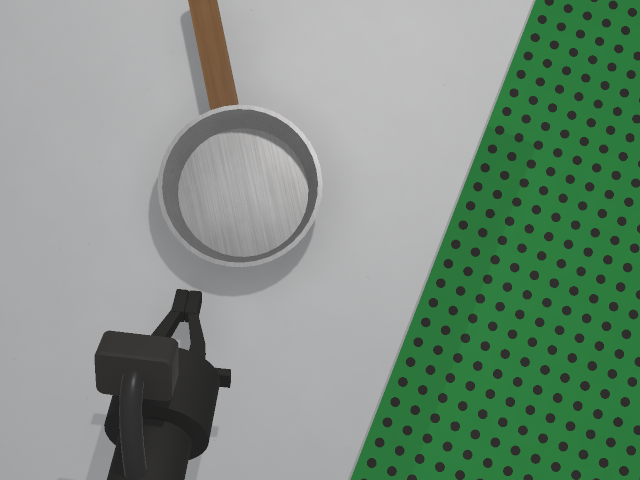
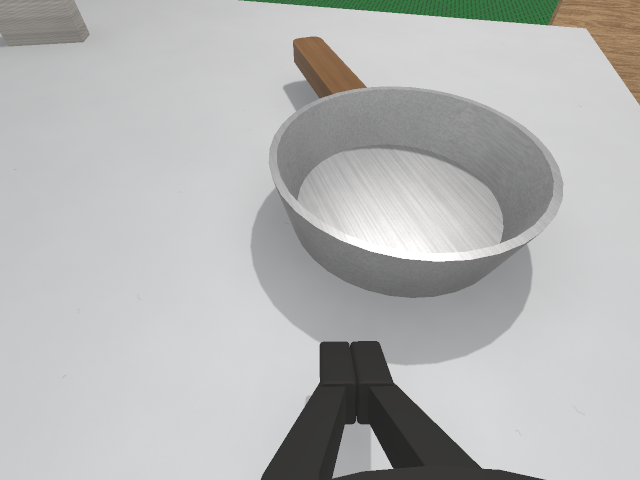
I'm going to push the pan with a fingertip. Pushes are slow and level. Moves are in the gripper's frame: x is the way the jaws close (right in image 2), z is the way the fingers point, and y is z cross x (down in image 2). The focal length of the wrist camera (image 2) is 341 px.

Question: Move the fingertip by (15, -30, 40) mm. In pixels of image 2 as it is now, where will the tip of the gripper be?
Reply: (377, 243)

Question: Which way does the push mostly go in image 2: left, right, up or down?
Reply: up

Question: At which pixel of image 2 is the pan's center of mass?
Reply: (392, 178)

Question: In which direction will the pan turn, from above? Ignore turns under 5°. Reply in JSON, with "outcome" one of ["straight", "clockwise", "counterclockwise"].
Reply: {"outcome": "straight"}
